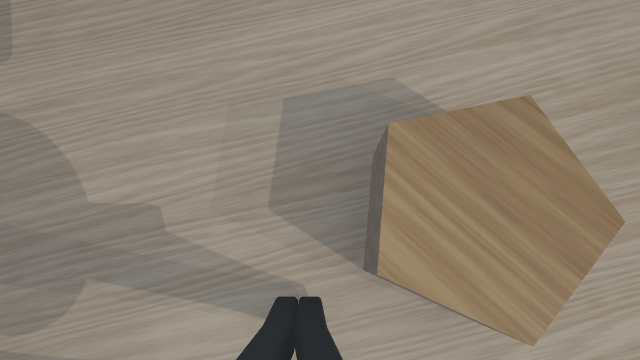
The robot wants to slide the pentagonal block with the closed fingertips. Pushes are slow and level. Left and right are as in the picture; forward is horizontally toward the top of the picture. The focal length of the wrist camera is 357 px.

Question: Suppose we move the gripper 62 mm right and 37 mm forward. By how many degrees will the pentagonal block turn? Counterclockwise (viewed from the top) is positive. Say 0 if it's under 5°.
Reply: 0

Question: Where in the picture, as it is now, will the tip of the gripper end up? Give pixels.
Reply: (447, 218)

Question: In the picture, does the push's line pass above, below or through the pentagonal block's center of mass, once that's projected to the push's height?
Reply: Through it

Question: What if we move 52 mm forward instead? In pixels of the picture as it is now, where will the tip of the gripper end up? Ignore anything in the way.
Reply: (300, 183)

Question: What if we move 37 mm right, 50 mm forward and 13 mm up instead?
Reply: (390, 183)

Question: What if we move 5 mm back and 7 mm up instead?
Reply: (297, 329)
